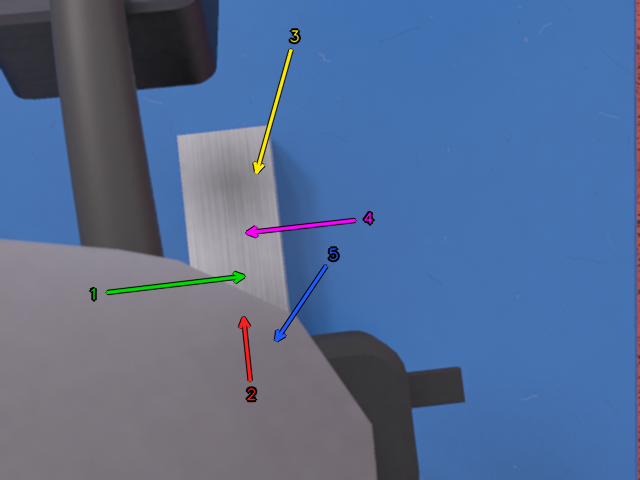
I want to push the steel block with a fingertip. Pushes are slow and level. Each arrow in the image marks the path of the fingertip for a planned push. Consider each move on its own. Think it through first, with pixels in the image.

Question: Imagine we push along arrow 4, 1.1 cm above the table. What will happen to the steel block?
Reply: Center of mass: (235, 234)
Path: (354, 220) to (247, 232)
The line of the push goes through the center of mass.
That leaves almost no lever to turn it.
Answer: It slides along with almost no turn.

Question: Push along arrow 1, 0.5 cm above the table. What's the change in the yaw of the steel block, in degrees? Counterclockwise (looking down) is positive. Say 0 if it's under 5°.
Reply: Center of mass: (235, 234)
Path: (107, 292) to (243, 276)
Looking along the push, its line passes 1.7 cm right of the center of mass.
Pushing on the right turns it counterclockwise.
Answer: 40
